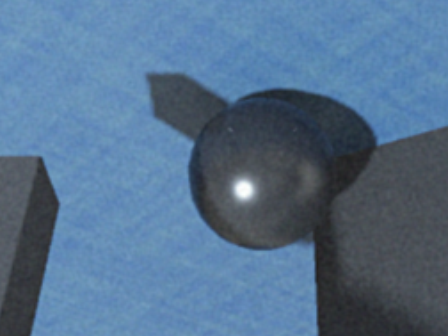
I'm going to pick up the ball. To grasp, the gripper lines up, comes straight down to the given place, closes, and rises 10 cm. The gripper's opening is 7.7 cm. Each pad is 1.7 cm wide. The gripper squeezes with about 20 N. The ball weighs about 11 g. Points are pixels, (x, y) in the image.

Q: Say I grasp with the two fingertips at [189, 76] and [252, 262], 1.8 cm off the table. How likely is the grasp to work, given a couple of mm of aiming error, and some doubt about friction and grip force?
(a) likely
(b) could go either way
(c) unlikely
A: a
